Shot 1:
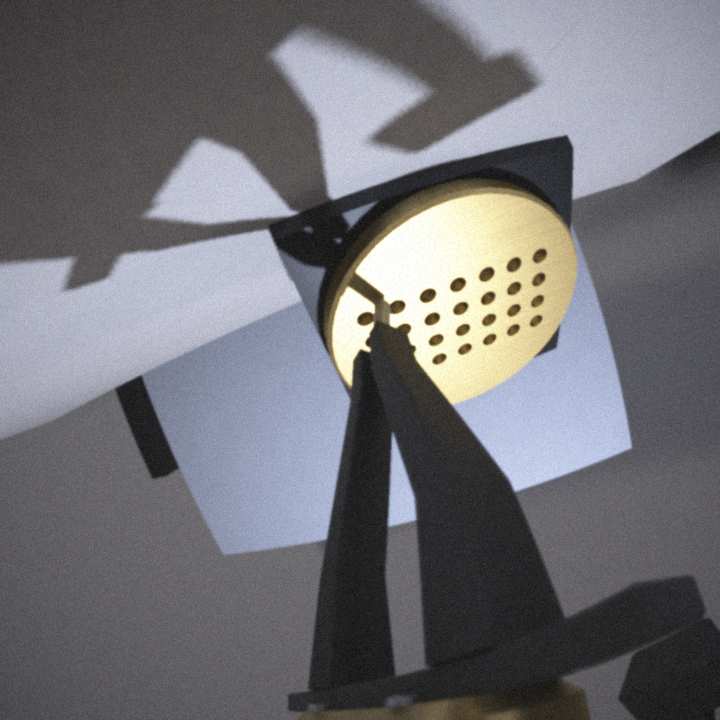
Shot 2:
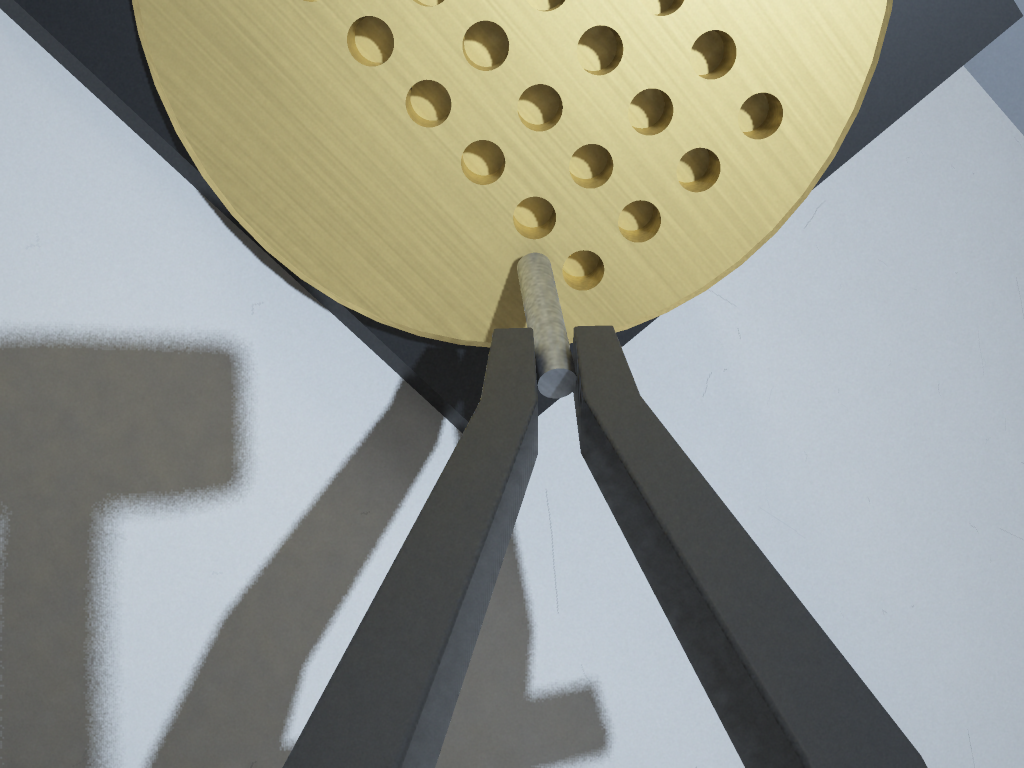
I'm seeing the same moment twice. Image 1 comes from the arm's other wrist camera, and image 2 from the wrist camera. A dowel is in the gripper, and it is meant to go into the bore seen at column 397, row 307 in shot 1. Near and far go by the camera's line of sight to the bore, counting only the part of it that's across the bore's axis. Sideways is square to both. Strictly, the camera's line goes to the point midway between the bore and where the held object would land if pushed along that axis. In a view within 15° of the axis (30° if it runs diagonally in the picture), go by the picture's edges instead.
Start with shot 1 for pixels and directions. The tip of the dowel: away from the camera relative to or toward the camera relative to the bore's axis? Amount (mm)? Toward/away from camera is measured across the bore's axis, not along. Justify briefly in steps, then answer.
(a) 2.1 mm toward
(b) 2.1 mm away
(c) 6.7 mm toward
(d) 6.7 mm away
Shot 1: tip at (382, 306), bore at (397, 307)
Shot 2: tip at (533, 267), bore at (534, 218)
Let g be the gap along the axis, d the offset away from shot 1's camera, and s the offset to the right in shot 1
s ≈ -5.3 mm
In shot 1 it looks -3.1 mm out along the axis: 0.67 g + 0.74 d + 0.02 s = -3.1
In shot 2 it looks 8.8 mm out along the axis: 0.24 g - 0.63 d - 0.73 s = 8.8
Solving: g = 2.9 mm, d = -6.7 mm
Answer: c

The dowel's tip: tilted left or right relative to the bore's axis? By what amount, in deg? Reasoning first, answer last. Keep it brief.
Tip at (382, 306)
10 mm back along its center line: (381, 320)
If it were straight, that would be at (389, 321)
The difference has a component of 6.5 px left
At about 2.63 px/mm, that's 6.5 / 2.63 = 2.5 mm
Its back end leans asin(2.5 / 10) = 14° that way, so its tip points right
Answer: Right, 14°

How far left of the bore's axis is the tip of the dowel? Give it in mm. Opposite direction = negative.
5.3

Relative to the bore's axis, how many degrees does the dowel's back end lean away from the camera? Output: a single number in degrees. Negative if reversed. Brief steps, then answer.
Tip at (382, 306)
10 mm back along its center line: (381, 320)
If it were straight, that would be at (389, 321)
The difference has a component of 3.4 px toward the camera
At about 1.92 px/mm, that's 3.4 / 1.92 = 1.8 mm
Its back end leans asin(1.8 / 10) = 10° that way, so its tip points away from the camera
Answer: -10
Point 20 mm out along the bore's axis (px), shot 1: (413, 338)
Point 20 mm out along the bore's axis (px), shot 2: (539, 247)
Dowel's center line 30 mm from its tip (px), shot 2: (555, 372)
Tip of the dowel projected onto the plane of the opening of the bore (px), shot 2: (533, 262)
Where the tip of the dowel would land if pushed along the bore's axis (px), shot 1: (380, 301)

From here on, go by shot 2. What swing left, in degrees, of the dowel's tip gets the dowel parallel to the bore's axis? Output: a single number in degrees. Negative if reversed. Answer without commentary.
-2

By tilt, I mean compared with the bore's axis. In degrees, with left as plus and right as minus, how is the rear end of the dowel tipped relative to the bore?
-2°
